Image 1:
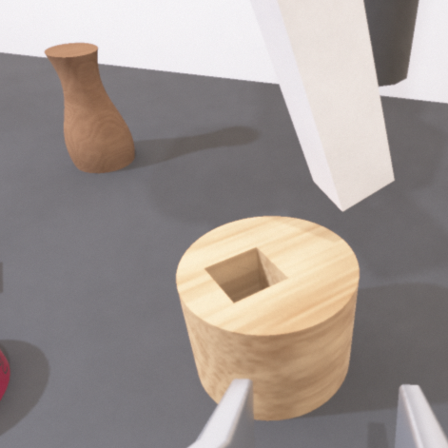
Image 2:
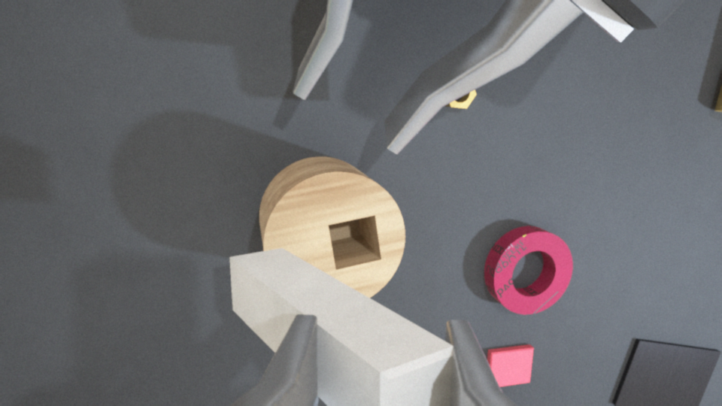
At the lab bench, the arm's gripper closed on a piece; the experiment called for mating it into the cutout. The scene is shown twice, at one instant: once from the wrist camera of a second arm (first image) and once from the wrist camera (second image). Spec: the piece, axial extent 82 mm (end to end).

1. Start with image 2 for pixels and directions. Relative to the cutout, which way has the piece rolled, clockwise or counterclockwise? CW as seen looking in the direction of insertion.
Clockwise

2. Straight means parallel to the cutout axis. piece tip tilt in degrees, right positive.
-19

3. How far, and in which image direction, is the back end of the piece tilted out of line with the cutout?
19° to the right

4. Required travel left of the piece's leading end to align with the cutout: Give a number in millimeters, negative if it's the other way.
-36

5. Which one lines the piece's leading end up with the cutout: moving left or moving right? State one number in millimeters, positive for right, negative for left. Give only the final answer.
36

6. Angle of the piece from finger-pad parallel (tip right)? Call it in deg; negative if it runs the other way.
-36
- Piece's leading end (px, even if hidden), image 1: (353, 183)
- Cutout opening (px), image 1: (245, 273)
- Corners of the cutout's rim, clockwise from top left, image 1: (203, 268), (256, 246), (288, 278), (233, 303)
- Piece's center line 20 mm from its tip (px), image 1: (338, 126)
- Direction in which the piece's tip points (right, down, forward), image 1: [0.27, 0.57, 0.77]
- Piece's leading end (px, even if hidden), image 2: (256, 277)
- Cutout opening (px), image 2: (355, 242)
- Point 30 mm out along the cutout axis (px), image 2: (376, 271)
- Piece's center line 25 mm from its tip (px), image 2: (289, 303)
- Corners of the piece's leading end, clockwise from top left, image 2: (232, 259), (277, 251), (279, 294), (235, 304)
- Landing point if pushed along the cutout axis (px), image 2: (254, 258)
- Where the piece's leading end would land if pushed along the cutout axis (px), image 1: (349, 233)
